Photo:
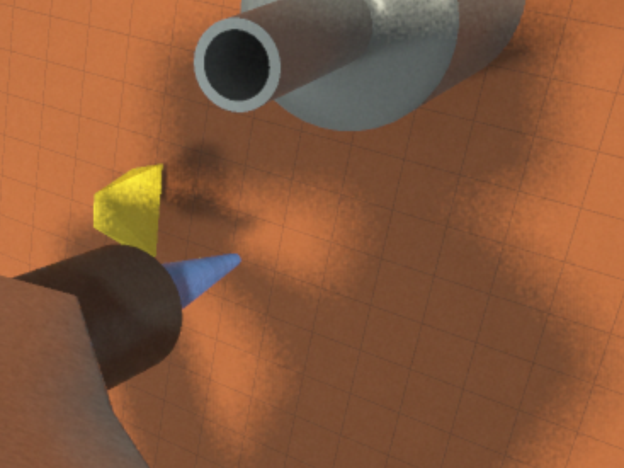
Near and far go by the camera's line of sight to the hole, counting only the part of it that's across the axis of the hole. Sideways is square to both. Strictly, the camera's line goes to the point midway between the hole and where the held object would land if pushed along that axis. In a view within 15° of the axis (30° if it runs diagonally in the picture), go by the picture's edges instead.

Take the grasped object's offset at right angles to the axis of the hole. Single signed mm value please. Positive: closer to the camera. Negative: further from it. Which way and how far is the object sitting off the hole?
-12.4

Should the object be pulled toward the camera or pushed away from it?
pulled

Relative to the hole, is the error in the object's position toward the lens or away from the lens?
Away from the lens

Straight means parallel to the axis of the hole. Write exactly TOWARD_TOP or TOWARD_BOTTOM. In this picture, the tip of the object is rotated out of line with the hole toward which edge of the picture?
TOWARD_BOTTOM

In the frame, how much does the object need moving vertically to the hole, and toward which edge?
26.7 mm, toward the top edge

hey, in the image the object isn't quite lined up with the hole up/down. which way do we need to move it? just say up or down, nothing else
up

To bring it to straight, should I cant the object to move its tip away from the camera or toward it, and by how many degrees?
Tip toward the camera, 7°

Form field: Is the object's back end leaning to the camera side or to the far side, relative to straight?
The back end leans 7° to the camera side.
